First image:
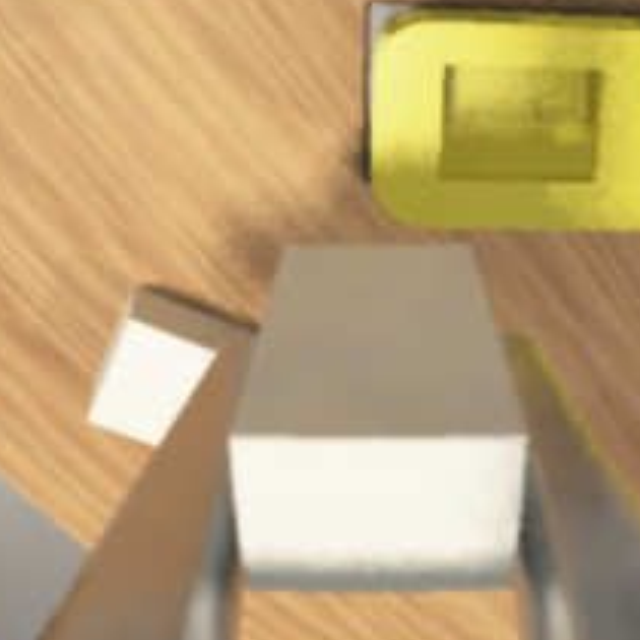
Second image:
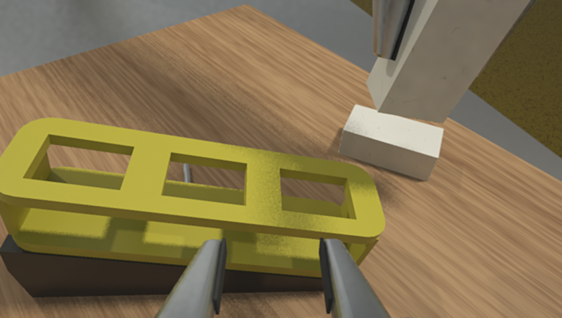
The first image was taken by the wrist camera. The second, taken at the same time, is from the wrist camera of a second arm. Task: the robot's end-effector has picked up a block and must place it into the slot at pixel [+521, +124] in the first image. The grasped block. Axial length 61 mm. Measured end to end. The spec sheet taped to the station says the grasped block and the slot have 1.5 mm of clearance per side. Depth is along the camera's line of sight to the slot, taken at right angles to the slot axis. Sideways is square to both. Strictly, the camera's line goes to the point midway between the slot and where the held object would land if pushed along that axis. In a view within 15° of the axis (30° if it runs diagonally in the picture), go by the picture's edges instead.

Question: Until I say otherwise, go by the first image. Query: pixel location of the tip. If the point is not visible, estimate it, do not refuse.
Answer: (377,303)
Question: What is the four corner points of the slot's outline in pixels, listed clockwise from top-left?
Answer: (443,63), (604,69), (595,183), (438,180)
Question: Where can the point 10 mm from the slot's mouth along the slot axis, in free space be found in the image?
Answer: (529,135)
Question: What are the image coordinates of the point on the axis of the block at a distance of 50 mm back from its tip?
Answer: (378,467)
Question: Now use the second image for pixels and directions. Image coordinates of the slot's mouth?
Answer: (317,193)
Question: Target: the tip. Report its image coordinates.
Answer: (403,103)
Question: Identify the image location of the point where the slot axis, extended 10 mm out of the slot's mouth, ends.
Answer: (324,178)
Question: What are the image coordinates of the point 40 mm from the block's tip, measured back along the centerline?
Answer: (453,17)
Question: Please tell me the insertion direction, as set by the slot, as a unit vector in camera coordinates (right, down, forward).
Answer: [-0.25, 0.69, 0.67]
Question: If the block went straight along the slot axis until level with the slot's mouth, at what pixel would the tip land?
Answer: (366,165)
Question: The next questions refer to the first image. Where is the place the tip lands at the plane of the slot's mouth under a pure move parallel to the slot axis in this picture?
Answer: (377,229)
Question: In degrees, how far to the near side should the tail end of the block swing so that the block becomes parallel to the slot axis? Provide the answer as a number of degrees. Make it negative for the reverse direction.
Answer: 0
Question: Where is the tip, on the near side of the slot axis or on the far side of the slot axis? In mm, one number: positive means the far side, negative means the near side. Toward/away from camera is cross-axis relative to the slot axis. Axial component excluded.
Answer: 12.9
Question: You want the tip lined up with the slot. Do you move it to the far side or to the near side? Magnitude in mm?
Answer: near side, 12.9 mm
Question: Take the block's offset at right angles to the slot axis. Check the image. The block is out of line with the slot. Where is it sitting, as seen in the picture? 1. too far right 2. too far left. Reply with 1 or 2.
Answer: 2
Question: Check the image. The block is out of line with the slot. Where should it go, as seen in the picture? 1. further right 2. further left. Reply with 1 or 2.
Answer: 1
